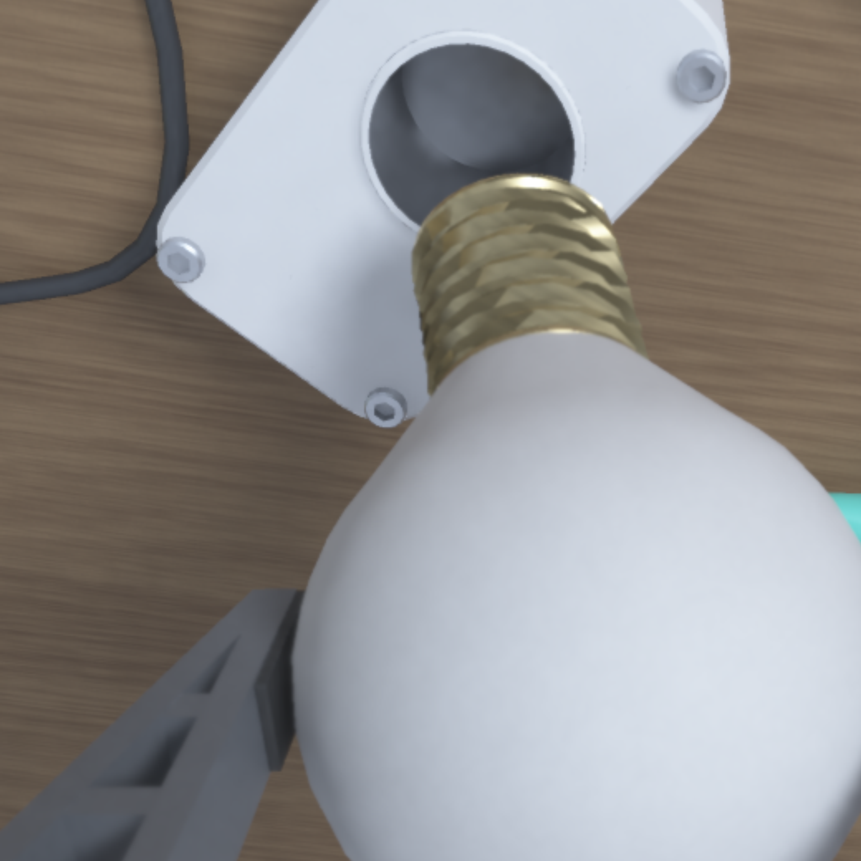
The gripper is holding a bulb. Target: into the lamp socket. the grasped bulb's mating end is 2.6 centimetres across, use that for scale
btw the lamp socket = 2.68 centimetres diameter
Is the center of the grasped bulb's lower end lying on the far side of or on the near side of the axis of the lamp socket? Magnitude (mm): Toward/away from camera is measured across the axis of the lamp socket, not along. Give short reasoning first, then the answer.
Leading end at (514, 250), lamp socket at (472, 149)
Gap along the axis ≈ 15.5 mm
Pushed straight in, it lands at (525, 199)
Its miss has a component of 32.1 px to the far side
Scale that way ≈ 7.22 px/mm
Offset = 32.1 / 7.22 = 4.4 mm
So: Far side, 4.4 mm
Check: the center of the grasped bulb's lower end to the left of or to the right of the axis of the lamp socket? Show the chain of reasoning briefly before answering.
Leading end at (514, 250), lamp socket at (472, 149)
Gap along the axis ≈ 15.5 mm
Pushed straight in, it lands at (525, 199)
Its miss has a component of 64.1 px right
Scale that way ≈ 7.75 px/mm
Offset = 64.1 / 7.75 = 8.3 mm
So: Right
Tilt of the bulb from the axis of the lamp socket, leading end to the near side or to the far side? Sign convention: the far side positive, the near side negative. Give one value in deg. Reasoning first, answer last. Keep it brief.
Leading end at (514, 250)
50 mm back along its center line: (579, 591)
If it were straight, that would be at (464, 483)
The difference has a component of 98.9 px to the far side
At about 8.09 px/mm, that's 98.9 / 8.09 = 12.2 mm
Its rear end leans asin(12.2 / 50) = 14° that way, so its leading end points to the near side
So: -14
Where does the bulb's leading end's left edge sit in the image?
(419, 240)
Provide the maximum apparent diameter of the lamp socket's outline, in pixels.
213 px
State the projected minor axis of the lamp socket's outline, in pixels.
194 px
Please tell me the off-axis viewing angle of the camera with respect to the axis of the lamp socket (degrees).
22 deg
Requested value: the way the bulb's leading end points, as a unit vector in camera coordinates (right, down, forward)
[-0.19, -0.83, 0.53]
